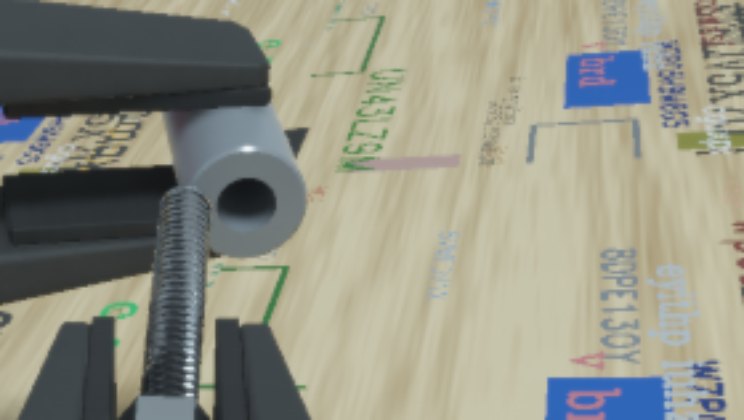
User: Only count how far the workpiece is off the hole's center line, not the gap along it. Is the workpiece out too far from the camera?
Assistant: No
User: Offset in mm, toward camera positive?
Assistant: 2.6 mm
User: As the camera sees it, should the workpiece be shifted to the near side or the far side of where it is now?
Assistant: the far side
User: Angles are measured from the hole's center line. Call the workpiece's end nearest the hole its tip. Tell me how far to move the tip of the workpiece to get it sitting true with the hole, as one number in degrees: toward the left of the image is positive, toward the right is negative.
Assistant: 12°
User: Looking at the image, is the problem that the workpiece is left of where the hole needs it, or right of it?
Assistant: It's left of it.
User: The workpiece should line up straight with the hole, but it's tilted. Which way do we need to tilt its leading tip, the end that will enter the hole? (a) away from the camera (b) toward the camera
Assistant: a
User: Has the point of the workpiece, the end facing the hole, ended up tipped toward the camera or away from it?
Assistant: Toward the camera
